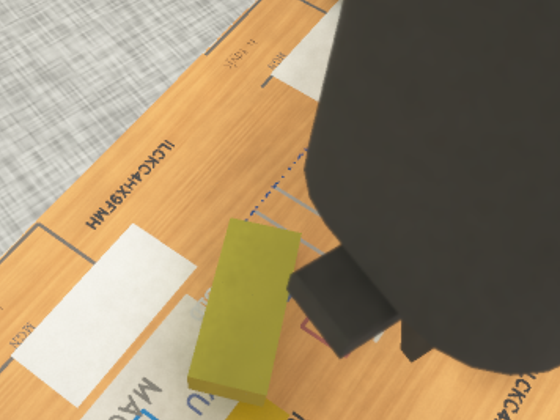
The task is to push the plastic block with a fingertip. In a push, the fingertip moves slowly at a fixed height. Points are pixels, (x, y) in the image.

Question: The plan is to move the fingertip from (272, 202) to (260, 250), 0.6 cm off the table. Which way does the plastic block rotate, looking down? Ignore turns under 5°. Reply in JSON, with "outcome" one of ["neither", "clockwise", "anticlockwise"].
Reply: {"outcome": "neither"}
